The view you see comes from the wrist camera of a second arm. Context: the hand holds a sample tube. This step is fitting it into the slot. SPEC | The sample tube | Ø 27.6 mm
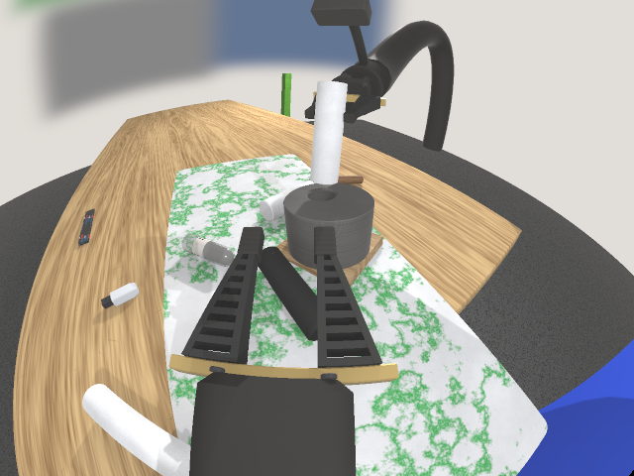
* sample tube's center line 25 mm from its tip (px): (326, 156)
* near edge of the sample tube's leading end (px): (324, 184)
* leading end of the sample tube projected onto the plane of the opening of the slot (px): (324, 193)
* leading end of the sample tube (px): (323, 181)

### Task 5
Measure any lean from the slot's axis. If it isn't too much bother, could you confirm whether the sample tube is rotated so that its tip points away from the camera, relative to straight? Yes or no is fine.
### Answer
No

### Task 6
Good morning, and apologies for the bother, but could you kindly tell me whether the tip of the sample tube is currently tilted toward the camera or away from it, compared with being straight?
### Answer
Toward
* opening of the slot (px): (321, 194)
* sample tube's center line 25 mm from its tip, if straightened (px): (323, 156)
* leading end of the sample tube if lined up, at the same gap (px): (321, 181)

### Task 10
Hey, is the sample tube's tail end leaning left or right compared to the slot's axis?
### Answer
right
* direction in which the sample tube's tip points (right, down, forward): [-0.07, 0.88, 0.48]
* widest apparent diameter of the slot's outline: 28 px
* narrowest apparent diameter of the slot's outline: 11 px

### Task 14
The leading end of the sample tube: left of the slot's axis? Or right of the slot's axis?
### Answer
right

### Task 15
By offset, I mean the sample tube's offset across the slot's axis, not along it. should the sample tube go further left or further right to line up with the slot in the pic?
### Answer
further left
